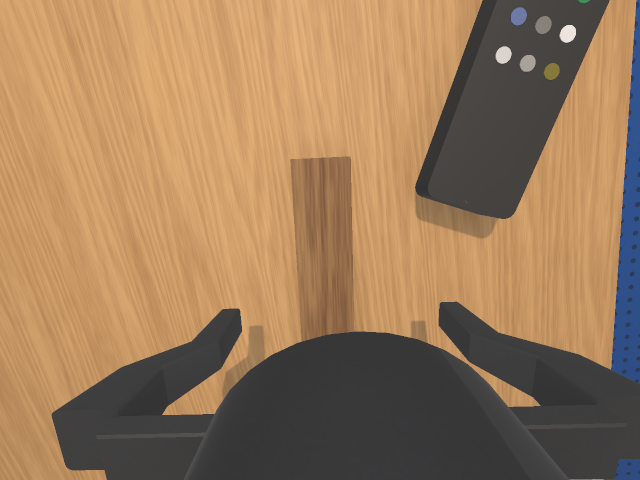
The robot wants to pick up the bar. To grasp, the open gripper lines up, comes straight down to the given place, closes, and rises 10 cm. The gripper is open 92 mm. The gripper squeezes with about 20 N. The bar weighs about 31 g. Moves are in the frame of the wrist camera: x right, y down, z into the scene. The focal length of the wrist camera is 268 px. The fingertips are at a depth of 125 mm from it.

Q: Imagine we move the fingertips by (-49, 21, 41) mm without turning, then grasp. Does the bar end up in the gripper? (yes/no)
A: no
